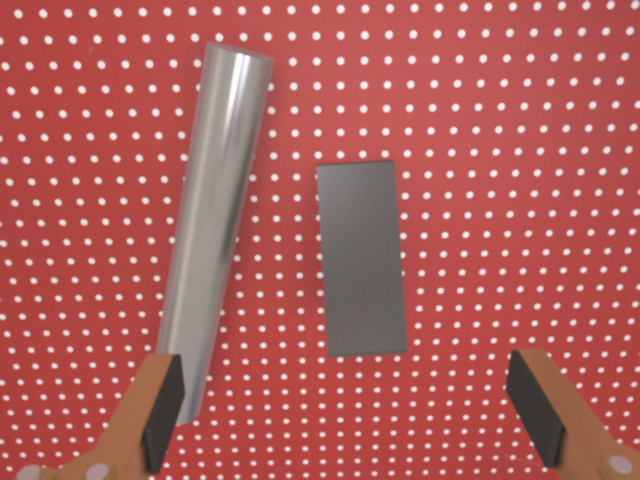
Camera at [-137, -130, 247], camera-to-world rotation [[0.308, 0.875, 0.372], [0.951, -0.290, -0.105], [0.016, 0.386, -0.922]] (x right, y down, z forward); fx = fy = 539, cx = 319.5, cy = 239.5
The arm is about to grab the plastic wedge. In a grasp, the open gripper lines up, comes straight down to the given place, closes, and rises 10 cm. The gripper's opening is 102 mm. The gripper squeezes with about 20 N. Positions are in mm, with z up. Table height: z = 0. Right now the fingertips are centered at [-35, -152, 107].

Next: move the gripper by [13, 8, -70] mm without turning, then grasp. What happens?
The fingers miss it, and close on air.

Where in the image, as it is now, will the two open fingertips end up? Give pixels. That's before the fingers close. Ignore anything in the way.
[246, 295] and [477, 293]

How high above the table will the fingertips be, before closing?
37 mm

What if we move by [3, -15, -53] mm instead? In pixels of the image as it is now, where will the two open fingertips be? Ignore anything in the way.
[179, 309] and [428, 306]
